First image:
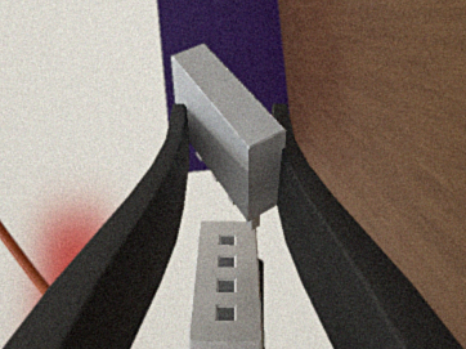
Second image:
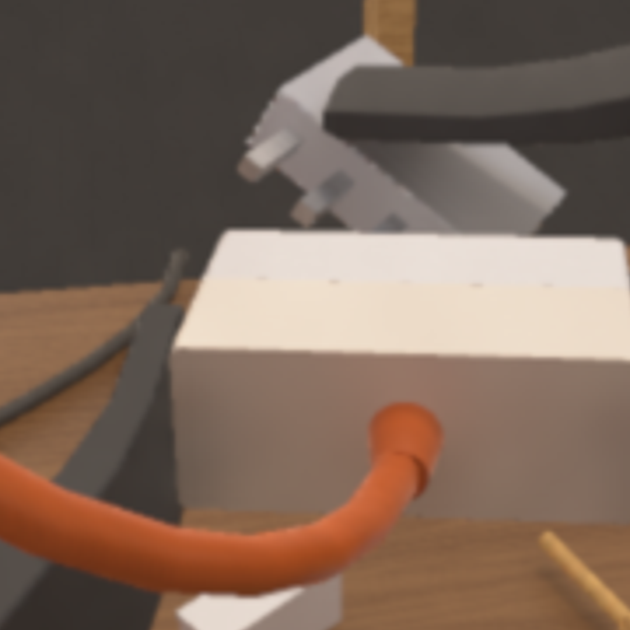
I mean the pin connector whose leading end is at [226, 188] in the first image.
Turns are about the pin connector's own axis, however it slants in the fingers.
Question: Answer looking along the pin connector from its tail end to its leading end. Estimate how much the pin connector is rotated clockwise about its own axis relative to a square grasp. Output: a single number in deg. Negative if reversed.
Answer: -31.8
